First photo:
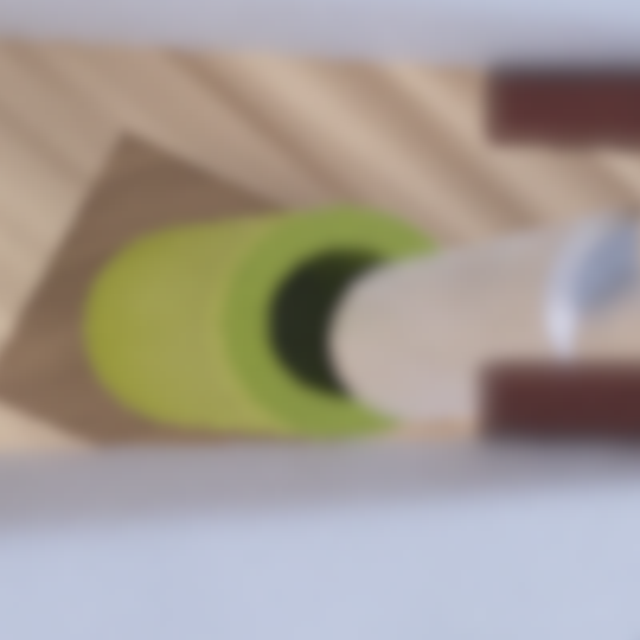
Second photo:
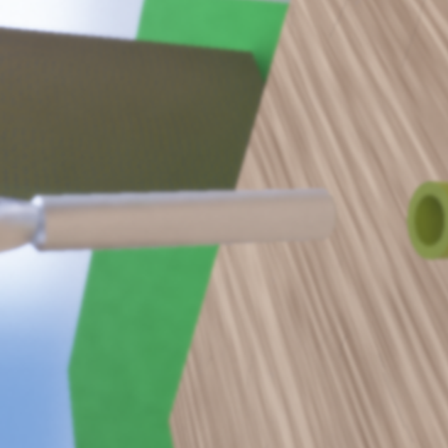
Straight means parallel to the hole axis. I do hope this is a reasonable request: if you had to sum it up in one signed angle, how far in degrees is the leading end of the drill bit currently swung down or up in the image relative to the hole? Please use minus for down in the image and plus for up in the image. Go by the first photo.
-2°
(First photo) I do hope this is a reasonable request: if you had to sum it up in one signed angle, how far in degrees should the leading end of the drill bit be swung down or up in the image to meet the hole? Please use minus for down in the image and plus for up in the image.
+2°
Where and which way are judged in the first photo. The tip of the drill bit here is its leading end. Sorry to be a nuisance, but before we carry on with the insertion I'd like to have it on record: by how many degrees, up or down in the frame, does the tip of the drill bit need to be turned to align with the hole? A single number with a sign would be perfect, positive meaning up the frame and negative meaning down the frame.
+2°
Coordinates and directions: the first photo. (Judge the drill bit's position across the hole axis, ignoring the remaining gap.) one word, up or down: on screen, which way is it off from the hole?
down
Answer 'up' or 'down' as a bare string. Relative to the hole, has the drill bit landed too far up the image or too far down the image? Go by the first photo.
down
